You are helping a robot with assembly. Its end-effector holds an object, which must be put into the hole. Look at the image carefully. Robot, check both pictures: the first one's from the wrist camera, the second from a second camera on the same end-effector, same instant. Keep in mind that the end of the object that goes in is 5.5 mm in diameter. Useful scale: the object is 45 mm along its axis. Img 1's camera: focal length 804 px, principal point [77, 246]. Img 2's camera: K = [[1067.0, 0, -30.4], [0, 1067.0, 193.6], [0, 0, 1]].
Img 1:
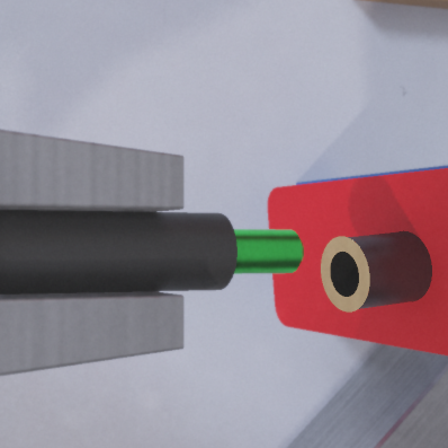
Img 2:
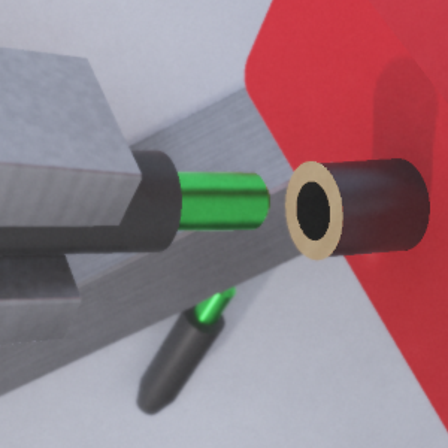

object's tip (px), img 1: [295, 251]
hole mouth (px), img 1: [344, 274]
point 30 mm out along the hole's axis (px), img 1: [134, 300]
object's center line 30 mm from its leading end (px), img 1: [69, 251]
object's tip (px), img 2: [258, 201]
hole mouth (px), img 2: [313, 210]
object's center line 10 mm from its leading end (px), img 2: [165, 201]
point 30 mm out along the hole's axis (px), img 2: [29, 232]
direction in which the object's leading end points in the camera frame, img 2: [0.95, 0.00, 0.33]
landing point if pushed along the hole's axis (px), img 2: [334, 195]
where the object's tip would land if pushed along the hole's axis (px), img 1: [349, 245]

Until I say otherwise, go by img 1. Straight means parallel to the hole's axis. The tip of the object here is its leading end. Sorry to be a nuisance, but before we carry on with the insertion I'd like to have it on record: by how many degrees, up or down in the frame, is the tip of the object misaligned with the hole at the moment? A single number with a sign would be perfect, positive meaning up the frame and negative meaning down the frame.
-5.2°

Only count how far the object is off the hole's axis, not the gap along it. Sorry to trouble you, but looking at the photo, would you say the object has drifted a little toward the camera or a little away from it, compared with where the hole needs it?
toward

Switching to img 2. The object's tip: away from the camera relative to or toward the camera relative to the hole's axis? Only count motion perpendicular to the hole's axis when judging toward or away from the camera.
toward

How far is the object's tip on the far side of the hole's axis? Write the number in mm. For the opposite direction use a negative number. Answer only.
-3.8
